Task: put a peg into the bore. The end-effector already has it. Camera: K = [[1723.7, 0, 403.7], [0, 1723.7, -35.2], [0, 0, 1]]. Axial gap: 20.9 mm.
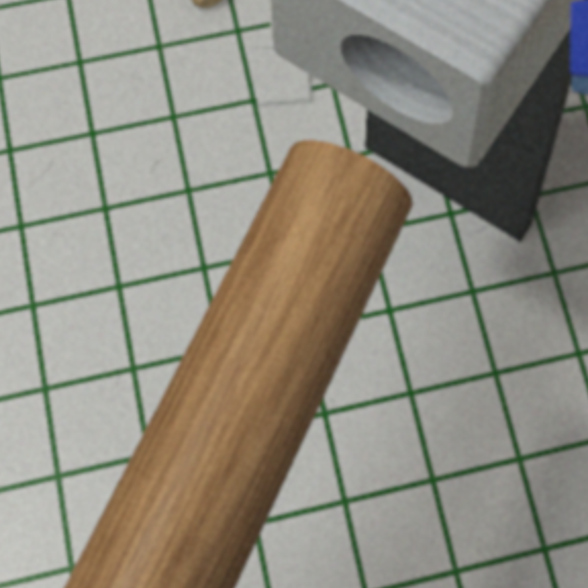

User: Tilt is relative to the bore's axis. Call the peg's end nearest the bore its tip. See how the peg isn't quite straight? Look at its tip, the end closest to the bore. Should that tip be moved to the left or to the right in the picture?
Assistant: Right

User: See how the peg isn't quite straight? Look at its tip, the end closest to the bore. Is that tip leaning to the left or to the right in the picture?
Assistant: Left

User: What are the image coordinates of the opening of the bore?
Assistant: [395, 79]

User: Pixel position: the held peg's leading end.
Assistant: [350, 178]

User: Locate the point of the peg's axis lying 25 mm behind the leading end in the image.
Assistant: [291, 299]

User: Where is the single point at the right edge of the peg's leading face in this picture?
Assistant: [410, 209]

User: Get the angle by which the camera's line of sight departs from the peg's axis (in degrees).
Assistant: 68.3°

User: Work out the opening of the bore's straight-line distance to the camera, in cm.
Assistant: 32.2 cm

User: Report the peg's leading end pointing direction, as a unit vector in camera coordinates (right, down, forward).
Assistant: [0.40, -0.78, 0.48]

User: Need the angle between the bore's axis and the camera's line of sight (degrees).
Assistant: 66.9°

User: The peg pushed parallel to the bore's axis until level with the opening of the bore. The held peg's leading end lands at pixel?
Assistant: [412, 91]

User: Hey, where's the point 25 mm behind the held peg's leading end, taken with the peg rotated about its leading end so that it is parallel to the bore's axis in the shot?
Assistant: [271, 288]
